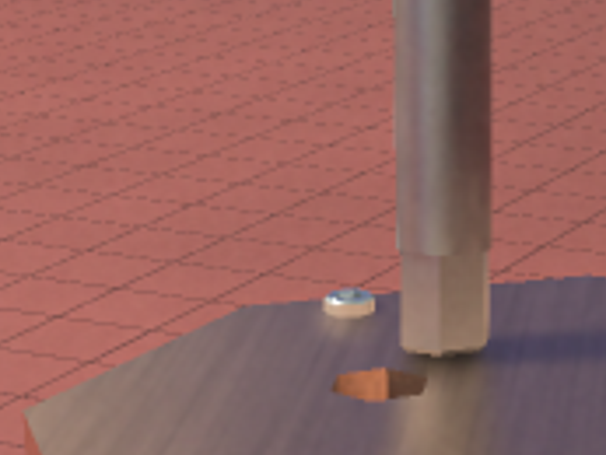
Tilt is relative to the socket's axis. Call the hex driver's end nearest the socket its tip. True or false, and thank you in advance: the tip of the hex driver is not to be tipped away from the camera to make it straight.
False

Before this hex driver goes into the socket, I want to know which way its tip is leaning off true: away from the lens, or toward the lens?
Toward the lens

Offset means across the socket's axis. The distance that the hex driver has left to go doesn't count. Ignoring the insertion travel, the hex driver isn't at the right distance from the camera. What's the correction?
Bring it closer to the camera.

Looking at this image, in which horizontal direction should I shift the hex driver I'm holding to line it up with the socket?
To the left.

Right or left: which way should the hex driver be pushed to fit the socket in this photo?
It should be pushed to the left.

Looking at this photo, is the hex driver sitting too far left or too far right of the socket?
It's sitting too far right.
